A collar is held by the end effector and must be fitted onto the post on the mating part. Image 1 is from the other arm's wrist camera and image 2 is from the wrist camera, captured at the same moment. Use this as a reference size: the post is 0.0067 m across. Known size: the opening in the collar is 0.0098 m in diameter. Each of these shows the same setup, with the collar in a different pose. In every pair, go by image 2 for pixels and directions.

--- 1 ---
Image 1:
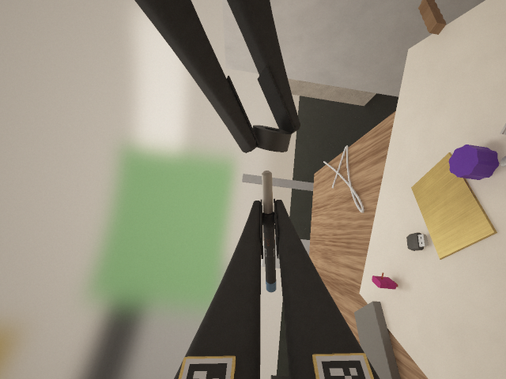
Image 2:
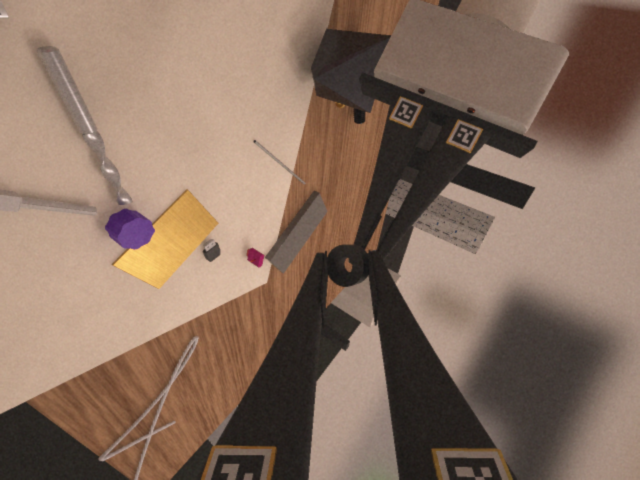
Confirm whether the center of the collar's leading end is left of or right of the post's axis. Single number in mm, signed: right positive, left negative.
-0.8
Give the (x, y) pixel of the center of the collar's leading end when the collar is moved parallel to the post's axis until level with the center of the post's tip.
(356, 261)
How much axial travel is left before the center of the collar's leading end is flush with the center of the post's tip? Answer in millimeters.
17.0 mm

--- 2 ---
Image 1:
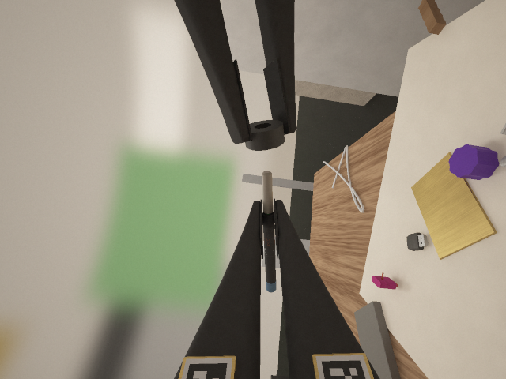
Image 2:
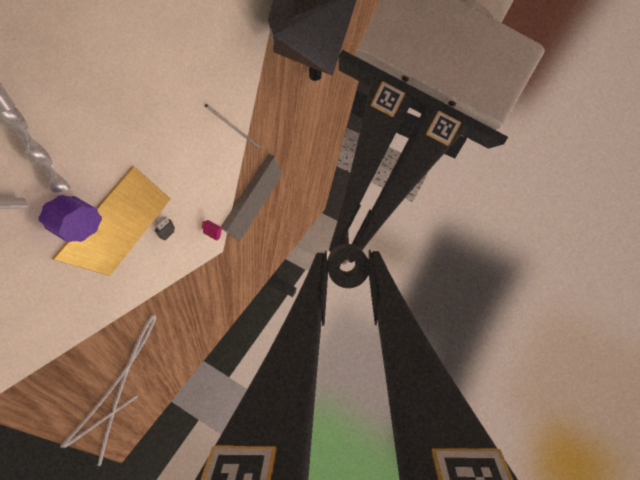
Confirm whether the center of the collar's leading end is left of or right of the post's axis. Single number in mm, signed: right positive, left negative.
2.0
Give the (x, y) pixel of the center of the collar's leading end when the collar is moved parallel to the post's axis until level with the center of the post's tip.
(346, 254)
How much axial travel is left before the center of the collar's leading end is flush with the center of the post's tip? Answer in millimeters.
19.9 mm

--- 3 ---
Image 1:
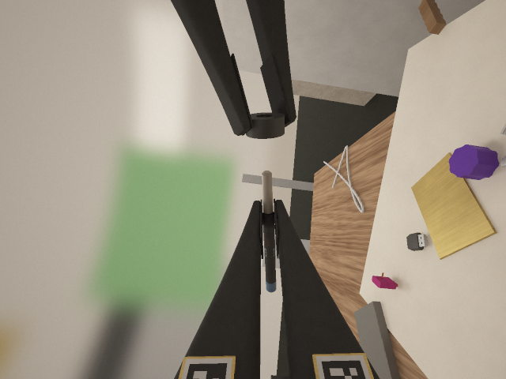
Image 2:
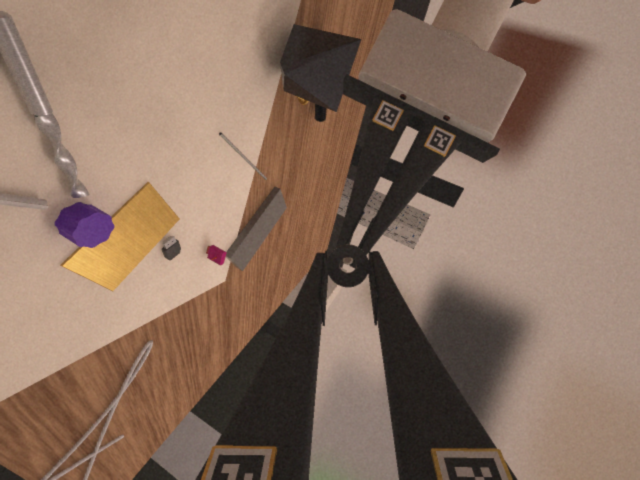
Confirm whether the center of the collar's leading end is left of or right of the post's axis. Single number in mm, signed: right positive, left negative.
0.0
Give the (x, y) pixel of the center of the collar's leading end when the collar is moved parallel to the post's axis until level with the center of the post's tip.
(347, 259)
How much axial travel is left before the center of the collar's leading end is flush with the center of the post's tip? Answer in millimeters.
24.6 mm

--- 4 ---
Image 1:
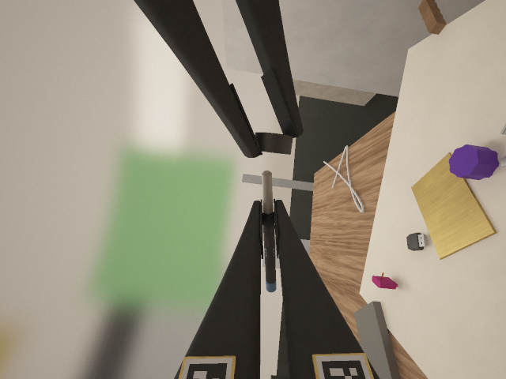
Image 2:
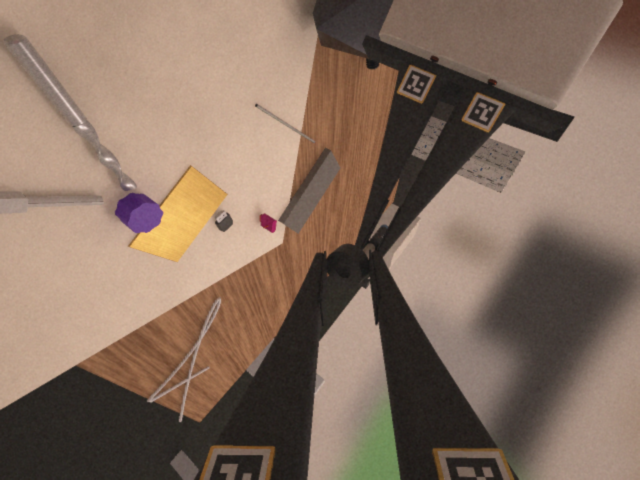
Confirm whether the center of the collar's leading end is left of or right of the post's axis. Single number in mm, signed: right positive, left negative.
-3.0
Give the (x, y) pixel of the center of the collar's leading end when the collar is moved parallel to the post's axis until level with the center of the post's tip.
(357, 255)
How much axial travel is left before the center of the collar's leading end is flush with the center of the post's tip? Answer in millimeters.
13.1 mm

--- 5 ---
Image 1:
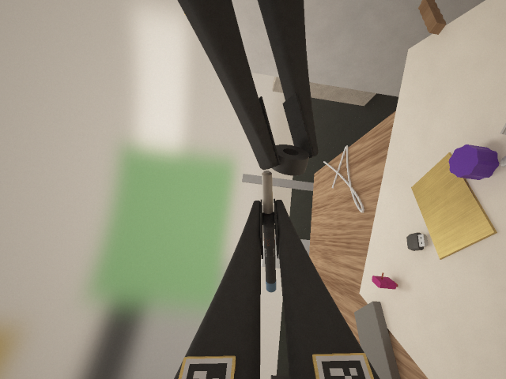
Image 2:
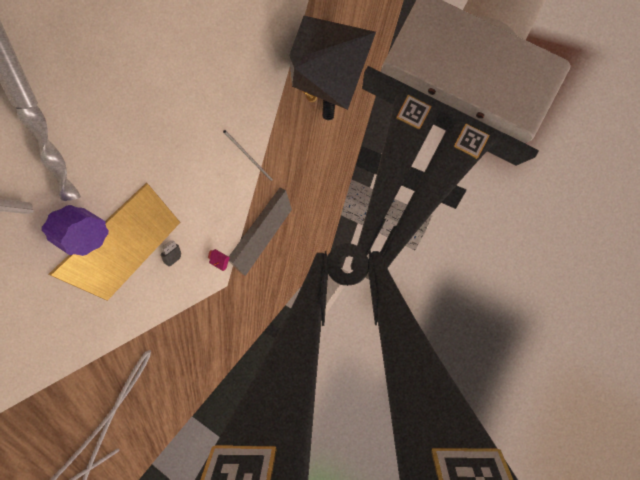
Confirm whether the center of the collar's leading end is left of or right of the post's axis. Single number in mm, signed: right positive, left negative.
-12.1
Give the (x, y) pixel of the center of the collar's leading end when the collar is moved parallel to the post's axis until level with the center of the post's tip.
(349, 264)
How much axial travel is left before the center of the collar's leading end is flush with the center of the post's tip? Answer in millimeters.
2.5 mm
